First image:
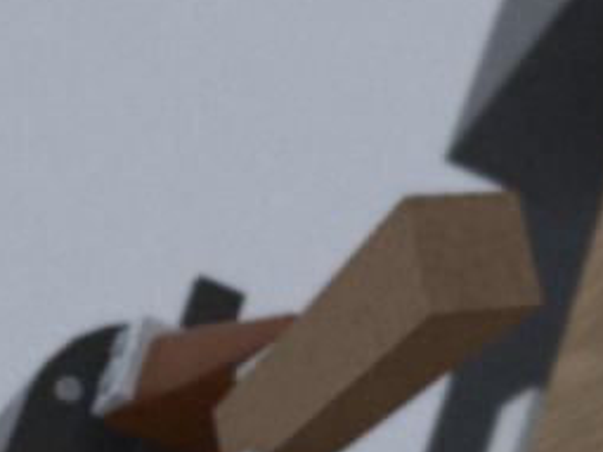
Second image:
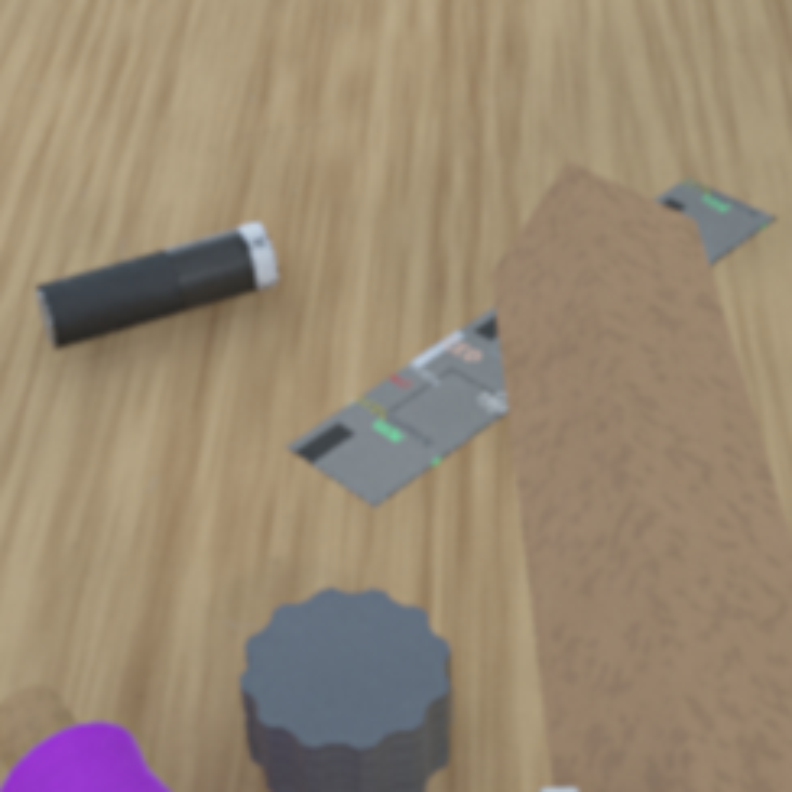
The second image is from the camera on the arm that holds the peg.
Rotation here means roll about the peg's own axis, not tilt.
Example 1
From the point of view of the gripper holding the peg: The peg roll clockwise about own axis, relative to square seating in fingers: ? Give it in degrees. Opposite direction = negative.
26.8
